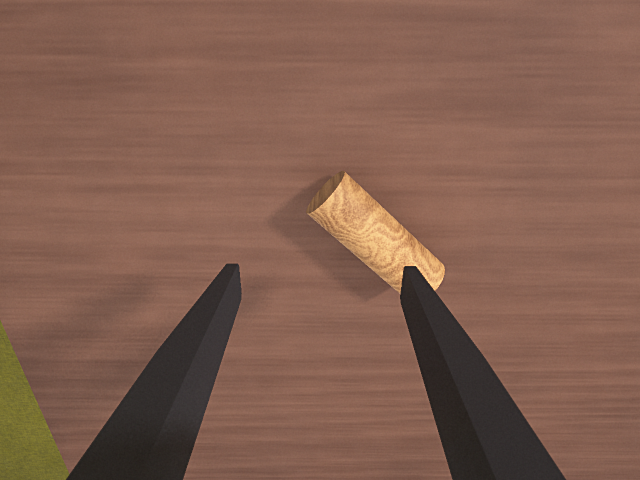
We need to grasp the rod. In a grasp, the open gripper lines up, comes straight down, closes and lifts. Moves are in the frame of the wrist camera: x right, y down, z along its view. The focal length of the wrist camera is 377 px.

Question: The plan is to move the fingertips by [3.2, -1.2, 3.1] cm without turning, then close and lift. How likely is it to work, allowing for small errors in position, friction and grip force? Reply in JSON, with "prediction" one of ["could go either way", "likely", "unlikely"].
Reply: {"prediction": "unlikely"}

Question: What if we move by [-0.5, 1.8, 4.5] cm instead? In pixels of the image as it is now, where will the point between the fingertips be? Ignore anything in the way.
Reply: [310, 305]

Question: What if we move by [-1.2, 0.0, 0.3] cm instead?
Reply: [291, 280]

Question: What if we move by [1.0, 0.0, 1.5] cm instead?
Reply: [343, 277]

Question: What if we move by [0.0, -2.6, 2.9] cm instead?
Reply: [320, 222]
